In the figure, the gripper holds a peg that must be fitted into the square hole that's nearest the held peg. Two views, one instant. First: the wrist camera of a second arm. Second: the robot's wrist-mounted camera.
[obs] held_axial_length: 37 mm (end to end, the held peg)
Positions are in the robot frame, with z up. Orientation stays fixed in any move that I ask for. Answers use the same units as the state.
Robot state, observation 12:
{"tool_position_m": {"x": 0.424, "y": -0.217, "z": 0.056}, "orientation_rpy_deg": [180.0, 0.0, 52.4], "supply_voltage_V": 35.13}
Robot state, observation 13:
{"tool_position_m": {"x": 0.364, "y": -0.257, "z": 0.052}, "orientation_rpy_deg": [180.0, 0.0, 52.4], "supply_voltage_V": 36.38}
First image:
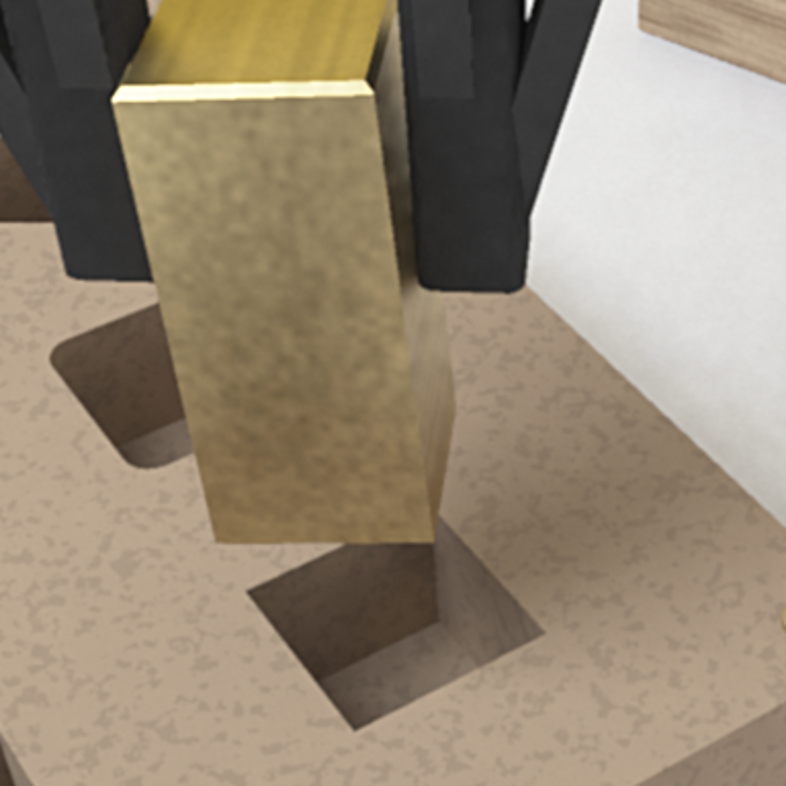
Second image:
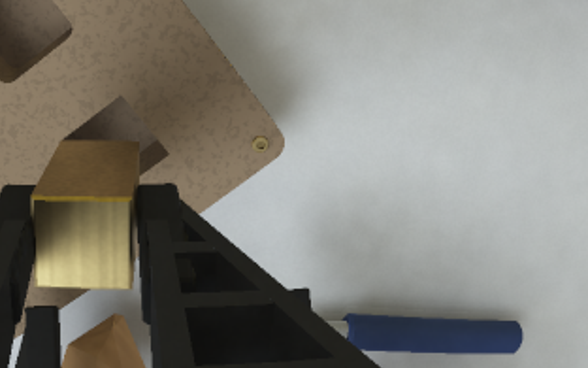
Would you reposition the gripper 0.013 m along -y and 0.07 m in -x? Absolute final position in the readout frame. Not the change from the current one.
{"x": 0.294, "y": -0.270, "z": 0.052}

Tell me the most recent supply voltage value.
36.38 V
